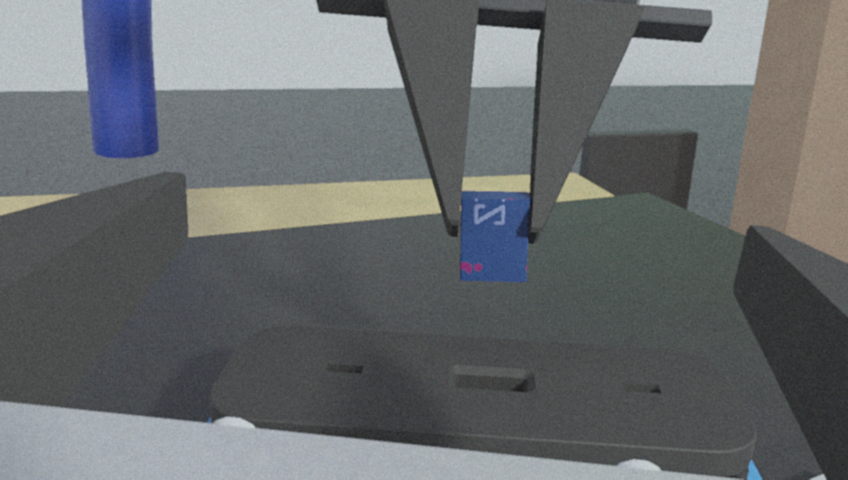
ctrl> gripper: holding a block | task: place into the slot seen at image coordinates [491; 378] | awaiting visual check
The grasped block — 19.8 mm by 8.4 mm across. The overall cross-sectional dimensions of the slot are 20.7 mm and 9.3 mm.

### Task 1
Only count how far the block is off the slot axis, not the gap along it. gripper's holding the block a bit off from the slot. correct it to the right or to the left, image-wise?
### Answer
to the right

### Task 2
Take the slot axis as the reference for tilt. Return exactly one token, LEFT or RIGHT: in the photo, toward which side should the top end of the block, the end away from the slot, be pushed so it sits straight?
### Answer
RIGHT

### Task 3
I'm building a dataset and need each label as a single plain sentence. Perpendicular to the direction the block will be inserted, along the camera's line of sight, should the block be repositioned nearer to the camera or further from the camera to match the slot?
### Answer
It should be repositioned nearer to the camera.

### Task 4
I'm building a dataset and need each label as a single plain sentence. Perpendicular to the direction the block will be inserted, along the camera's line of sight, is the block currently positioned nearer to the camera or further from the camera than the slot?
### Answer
It is positioned further from the camera.
